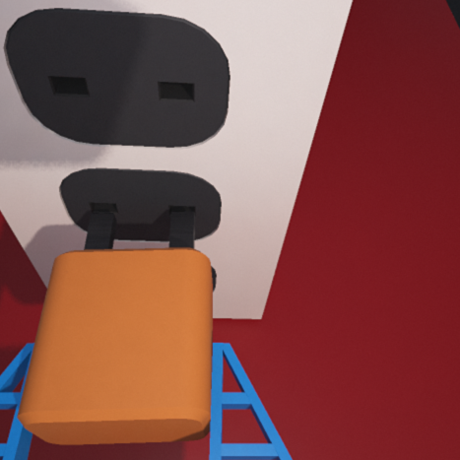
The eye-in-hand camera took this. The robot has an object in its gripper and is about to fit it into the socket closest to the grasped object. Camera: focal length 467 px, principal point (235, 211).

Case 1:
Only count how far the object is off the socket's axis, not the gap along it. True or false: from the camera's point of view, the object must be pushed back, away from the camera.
True

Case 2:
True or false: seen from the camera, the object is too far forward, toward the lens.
True

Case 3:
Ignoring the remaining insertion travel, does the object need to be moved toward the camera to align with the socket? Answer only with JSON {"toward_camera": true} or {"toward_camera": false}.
{"toward_camera": false}

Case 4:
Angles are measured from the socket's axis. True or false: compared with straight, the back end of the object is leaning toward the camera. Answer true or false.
true

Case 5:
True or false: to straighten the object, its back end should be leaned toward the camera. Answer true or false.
false

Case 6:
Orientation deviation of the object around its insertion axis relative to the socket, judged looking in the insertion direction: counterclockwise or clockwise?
counterclockwise

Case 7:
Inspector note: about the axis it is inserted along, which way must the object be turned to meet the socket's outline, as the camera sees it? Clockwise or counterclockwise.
clockwise

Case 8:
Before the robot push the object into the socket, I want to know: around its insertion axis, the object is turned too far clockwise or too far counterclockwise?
Too far counterclockwise
